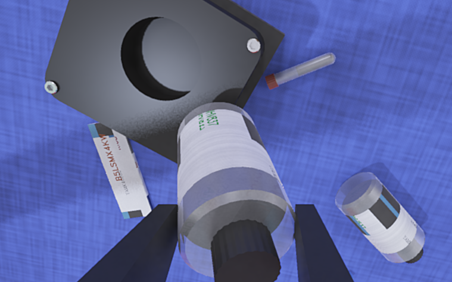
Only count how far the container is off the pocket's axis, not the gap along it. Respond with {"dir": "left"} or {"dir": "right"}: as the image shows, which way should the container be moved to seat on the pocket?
{"dir": "left"}
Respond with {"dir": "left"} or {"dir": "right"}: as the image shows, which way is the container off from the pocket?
{"dir": "right"}
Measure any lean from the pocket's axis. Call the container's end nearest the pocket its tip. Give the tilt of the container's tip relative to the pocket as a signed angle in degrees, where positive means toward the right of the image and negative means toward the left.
-16°
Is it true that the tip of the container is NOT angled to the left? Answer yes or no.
no
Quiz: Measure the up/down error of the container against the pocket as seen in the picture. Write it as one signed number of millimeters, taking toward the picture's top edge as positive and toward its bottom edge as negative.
-34.5 mm
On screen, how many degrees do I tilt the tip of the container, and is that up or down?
10°, down
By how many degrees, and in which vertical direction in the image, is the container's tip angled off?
10° up
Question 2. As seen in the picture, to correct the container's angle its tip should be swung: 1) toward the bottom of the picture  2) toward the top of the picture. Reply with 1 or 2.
1
